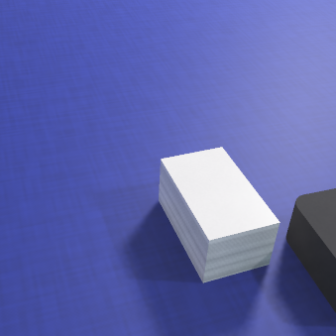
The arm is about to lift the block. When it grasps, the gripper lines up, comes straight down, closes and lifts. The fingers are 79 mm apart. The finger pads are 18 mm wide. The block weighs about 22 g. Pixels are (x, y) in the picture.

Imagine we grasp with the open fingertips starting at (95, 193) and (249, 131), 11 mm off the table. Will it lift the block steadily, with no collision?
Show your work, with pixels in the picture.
Way in: clear.
The fingers overlap it by 11 mm from their tips.
They meet a corner or a slope.
That's too steep for friction to hold.
Answer: No.
